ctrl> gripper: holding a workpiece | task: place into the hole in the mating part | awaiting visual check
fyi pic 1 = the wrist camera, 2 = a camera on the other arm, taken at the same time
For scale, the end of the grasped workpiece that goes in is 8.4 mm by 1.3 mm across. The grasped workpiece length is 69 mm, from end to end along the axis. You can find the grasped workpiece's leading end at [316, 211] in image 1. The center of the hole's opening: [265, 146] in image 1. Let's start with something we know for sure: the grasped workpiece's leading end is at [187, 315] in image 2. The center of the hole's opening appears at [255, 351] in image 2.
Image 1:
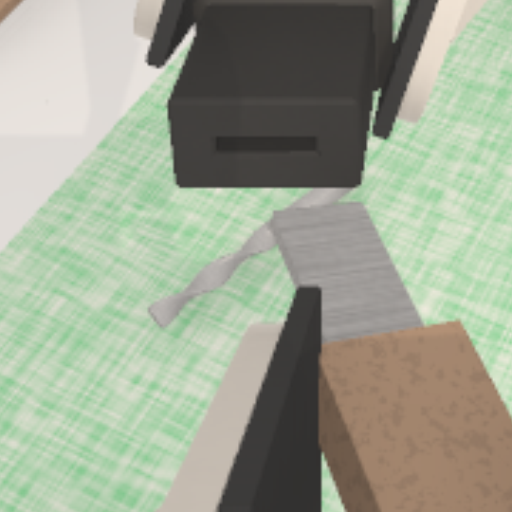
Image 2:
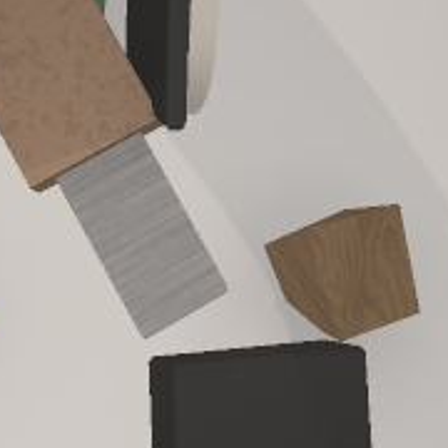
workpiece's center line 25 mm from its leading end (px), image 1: [426, 453]
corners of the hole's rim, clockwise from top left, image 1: [214, 139], [314, 139], [315, 153], [216, 154]
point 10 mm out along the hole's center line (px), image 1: [245, 220]
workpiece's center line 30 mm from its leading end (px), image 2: [23, 19]
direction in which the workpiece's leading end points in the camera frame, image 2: [0.50, 0.86, -0.10]
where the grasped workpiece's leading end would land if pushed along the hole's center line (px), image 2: [189, 352]
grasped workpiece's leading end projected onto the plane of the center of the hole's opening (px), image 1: [320, 188]
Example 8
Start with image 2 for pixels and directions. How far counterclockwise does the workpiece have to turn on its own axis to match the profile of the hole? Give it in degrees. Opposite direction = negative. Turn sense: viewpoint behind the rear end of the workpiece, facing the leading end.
+15
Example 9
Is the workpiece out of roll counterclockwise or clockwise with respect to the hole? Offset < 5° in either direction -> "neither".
clockwise
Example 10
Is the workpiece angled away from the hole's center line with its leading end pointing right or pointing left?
right
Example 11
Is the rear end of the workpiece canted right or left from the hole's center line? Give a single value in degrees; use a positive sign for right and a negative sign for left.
-26
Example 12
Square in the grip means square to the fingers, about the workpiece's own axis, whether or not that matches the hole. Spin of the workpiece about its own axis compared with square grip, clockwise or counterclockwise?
clockwise
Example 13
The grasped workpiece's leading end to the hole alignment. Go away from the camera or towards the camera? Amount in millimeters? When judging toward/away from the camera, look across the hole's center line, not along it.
towards, 3.1 mm
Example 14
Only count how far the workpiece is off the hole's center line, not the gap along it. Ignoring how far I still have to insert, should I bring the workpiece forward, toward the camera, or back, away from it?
I should bring it forward.
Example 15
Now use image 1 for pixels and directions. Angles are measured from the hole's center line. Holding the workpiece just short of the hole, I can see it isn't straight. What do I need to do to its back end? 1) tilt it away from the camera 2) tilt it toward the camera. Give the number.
2
